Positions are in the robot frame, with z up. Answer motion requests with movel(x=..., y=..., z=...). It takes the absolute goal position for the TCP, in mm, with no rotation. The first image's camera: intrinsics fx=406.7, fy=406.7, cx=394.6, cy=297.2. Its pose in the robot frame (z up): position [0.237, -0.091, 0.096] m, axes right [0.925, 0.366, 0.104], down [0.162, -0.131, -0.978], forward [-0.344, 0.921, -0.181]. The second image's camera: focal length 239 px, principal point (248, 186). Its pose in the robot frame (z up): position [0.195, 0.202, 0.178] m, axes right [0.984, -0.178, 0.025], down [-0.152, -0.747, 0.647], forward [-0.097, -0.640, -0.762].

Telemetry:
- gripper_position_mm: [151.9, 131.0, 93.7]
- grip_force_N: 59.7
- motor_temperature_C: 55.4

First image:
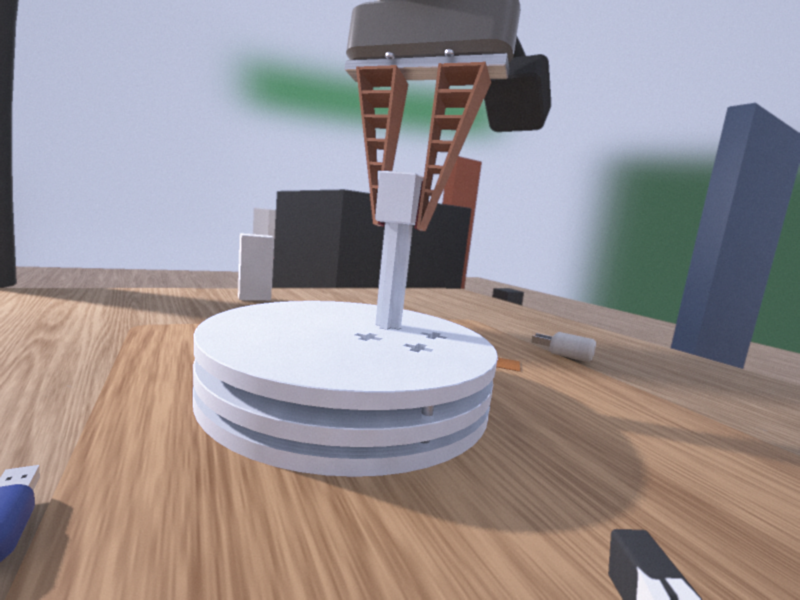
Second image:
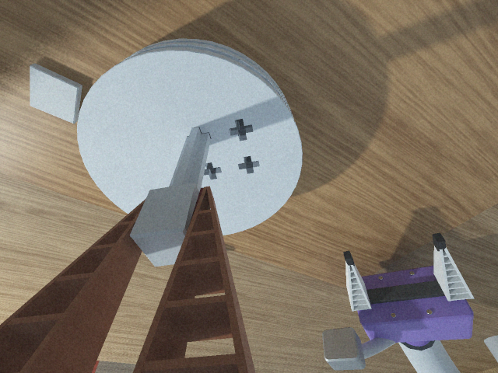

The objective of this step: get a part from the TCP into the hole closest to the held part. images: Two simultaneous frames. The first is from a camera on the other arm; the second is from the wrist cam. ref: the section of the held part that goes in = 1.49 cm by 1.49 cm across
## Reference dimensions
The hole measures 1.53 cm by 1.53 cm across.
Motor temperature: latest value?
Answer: 55.4 C
